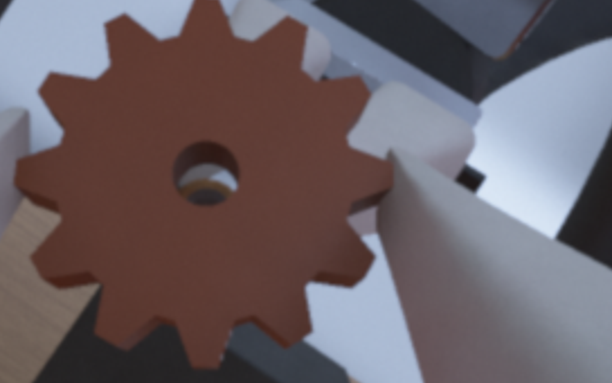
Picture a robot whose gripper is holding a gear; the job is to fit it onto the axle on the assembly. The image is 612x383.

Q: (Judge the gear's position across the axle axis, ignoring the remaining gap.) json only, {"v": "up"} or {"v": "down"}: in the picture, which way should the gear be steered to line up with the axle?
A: {"v": "down"}
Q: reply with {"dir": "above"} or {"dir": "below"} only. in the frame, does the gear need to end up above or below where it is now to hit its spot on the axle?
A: {"dir": "below"}
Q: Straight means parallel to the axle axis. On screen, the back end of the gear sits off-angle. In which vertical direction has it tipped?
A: Up
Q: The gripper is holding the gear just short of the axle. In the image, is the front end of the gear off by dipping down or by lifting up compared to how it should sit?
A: down
